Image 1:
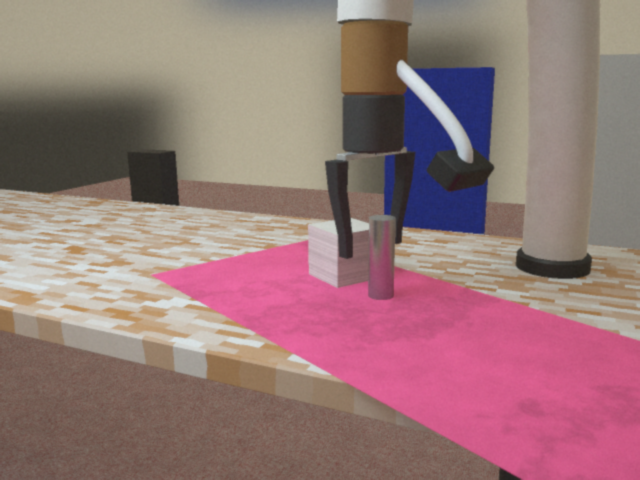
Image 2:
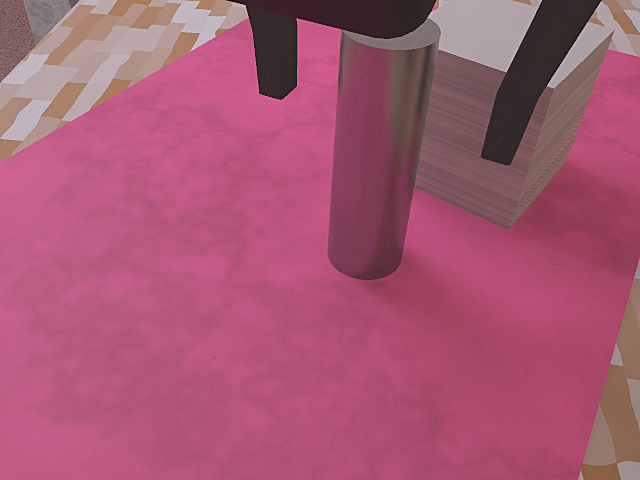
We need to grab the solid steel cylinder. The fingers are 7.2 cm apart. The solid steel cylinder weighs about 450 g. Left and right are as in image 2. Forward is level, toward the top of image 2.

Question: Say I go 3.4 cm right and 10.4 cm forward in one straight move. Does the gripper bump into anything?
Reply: Yes.
